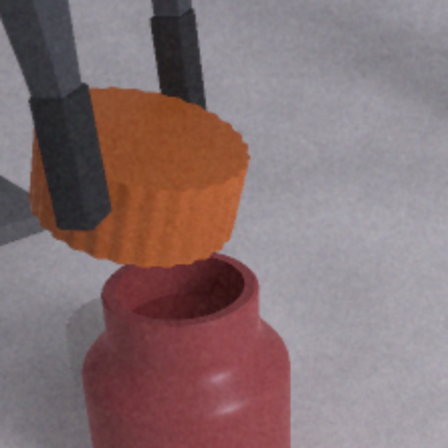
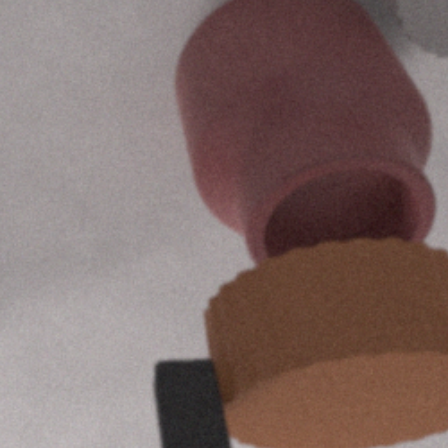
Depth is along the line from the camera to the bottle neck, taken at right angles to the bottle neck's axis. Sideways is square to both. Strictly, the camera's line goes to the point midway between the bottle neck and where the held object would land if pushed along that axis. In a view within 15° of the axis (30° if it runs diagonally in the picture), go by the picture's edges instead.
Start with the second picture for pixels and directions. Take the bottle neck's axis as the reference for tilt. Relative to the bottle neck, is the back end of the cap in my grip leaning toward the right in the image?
No
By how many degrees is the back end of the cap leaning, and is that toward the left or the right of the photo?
6°, toward the left.
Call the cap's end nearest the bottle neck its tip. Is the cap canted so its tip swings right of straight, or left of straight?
Right
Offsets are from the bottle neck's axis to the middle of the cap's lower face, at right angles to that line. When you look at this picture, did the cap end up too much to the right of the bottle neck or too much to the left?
left
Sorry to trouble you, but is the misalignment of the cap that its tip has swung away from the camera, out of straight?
No
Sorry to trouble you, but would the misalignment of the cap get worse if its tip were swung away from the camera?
No
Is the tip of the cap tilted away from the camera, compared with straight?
No
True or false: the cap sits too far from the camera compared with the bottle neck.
False
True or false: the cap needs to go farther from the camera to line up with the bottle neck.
True
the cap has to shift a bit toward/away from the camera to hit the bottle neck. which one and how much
away, 9.4 mm
